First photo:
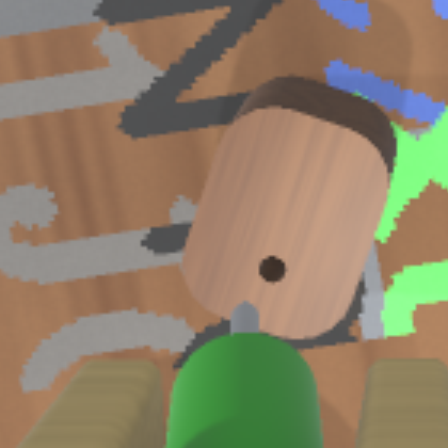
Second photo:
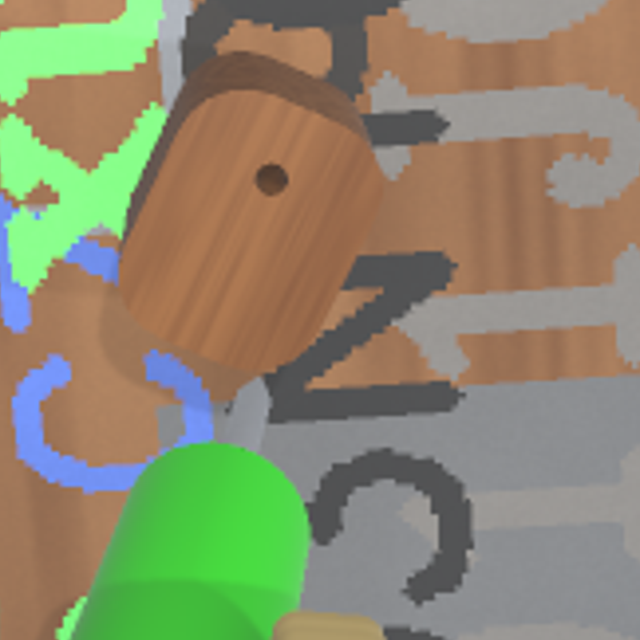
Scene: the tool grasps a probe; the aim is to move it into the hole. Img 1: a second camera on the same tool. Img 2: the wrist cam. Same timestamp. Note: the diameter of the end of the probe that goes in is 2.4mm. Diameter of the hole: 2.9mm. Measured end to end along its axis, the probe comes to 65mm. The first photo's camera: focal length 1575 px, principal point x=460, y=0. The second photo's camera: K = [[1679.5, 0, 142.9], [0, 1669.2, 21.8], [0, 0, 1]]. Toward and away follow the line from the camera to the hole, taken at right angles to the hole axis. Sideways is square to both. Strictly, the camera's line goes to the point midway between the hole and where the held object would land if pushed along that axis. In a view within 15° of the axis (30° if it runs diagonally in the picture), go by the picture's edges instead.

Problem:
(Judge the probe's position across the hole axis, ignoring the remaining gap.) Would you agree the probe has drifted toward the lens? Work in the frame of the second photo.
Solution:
No
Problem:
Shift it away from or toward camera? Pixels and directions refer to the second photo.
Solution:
Toward
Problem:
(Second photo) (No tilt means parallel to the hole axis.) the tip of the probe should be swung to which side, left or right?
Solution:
left
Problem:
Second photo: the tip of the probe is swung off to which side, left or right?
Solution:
right
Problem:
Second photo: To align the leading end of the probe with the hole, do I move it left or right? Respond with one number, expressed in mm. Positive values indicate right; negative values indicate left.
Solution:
+2.6
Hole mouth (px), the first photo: x=272, y=269
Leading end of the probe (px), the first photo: x=245, y=302
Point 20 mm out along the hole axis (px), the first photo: x=244, y=341
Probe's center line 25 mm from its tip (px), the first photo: x=245, y=419
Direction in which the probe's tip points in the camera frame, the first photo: [-0.13, -0.16, 0.98]
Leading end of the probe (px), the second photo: x=259, y=379
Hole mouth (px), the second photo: x=271, y=179
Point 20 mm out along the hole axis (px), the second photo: x=282, y=258
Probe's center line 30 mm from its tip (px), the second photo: x=194, y=603
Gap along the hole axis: 27.3 mm
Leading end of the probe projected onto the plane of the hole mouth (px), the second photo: x=249, y=250
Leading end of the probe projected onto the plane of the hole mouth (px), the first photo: x=283, y=209
